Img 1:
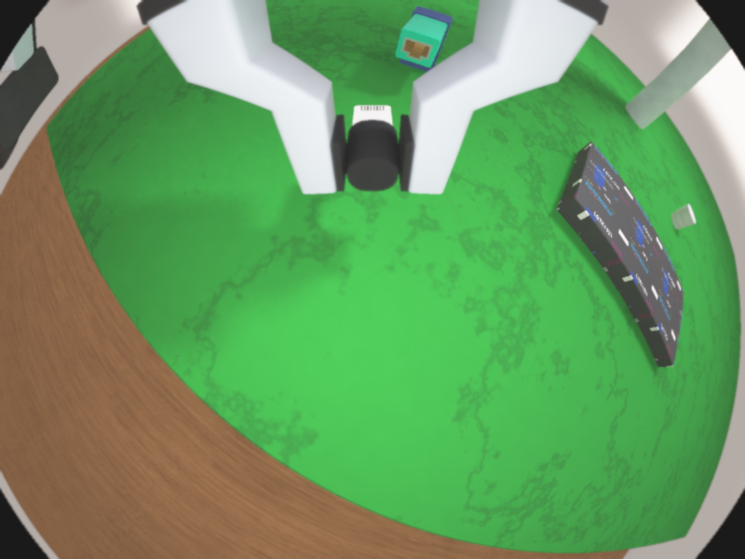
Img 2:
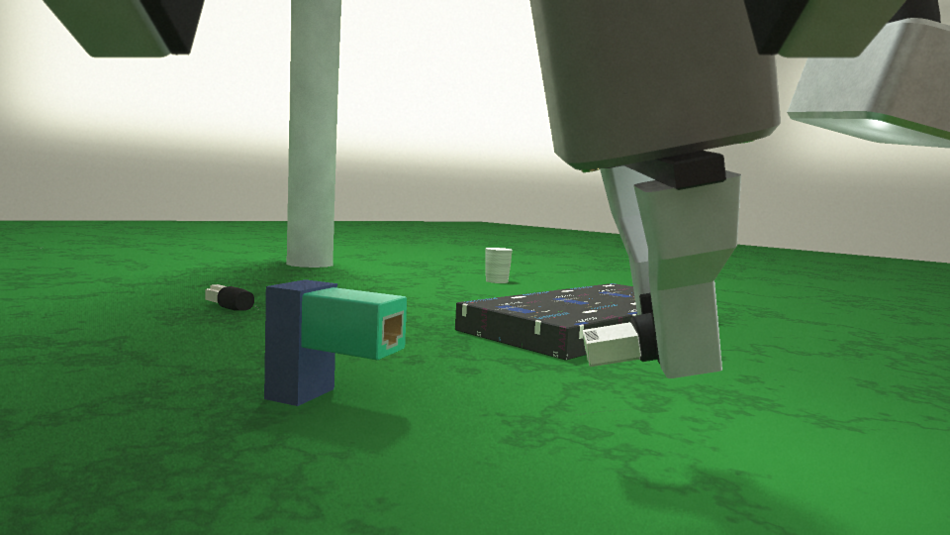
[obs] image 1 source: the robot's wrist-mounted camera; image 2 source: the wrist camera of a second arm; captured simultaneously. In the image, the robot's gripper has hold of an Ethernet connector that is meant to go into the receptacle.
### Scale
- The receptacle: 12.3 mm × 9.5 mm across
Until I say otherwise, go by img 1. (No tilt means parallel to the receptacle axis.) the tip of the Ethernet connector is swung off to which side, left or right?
left
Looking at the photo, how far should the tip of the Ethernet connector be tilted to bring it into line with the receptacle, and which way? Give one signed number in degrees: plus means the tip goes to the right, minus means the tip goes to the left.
13°
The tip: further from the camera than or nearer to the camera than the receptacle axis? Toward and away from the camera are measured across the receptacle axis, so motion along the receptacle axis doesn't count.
Nearer
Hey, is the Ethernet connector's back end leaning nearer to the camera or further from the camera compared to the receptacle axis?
Nearer
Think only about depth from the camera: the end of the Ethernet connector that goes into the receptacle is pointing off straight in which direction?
Away from the camera
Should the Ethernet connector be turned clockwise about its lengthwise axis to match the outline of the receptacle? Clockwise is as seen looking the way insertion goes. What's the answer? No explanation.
Yes
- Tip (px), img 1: (372, 113)
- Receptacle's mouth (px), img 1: (416, 48)
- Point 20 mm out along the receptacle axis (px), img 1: (407, 63)
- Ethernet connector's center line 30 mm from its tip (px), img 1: (372, 168)
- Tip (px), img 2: (585, 346)
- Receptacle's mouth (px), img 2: (392, 327)
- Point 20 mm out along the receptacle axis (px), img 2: (446, 335)
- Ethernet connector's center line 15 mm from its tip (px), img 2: (636, 338)
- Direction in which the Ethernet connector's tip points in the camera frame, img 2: [-0.98, 0.17, 0.10]
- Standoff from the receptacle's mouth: 66.6 mm
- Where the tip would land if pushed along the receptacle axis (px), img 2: (391, 319)
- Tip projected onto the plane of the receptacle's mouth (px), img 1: (415, 42)
